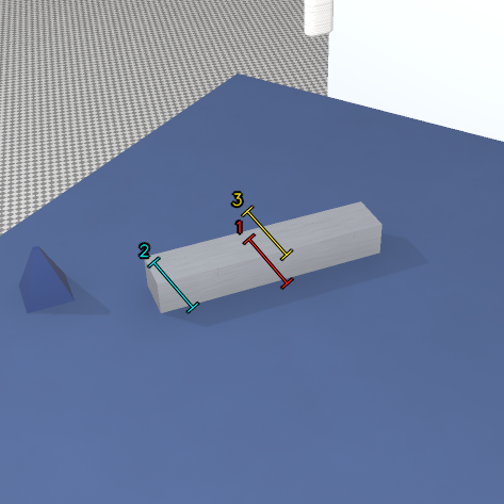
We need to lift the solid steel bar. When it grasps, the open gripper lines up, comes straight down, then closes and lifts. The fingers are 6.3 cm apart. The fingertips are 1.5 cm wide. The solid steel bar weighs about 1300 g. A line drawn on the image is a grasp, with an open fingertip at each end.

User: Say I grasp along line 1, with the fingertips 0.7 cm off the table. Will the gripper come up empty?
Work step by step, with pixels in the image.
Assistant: Open fingertips: [249, 239] and [287, 283]
Way in: clear.
The fingers overlap it by 2.1 cm from their tips.
Width at the pads: 3.4 cm
Once gripped, the pads press on it about 5° from head-on.
Weight: about 1300 g
Center of mass: [265, 254], 0.2 cm horizontally from the middle of where it's gripped
The pads can hold that.
Answer: No
